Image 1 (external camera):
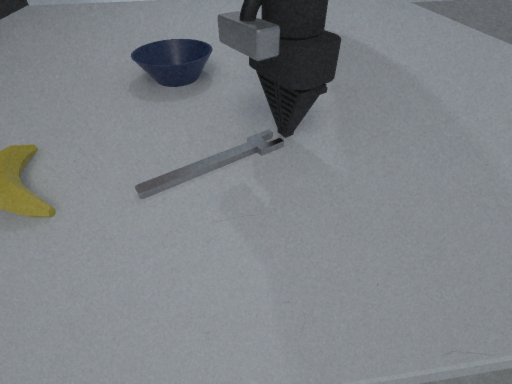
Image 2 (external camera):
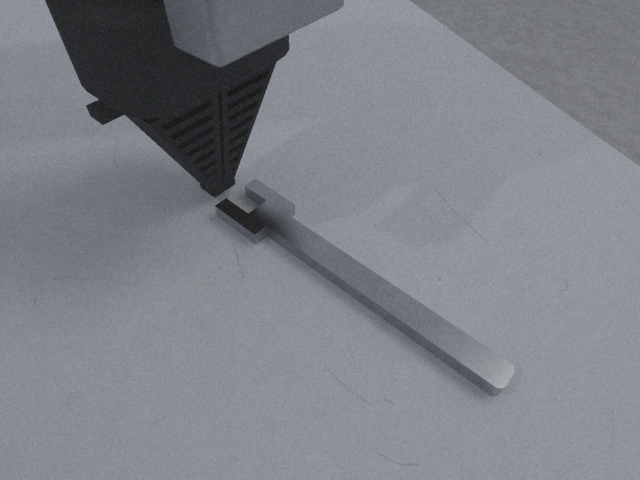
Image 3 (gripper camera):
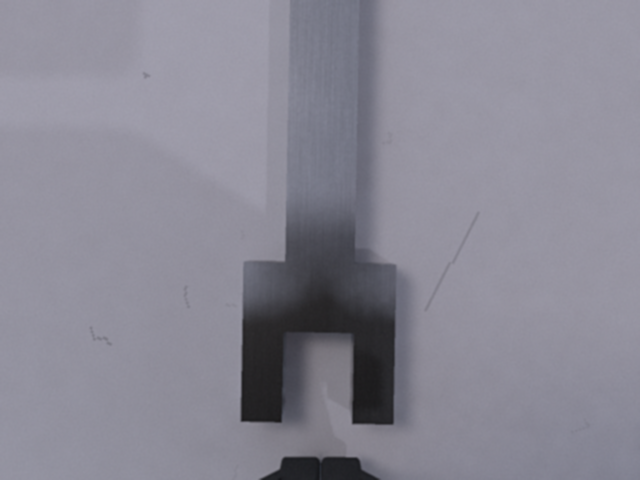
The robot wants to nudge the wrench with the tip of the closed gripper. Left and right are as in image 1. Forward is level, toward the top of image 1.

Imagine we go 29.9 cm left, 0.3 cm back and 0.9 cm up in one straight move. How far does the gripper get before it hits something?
About 1.0 cm
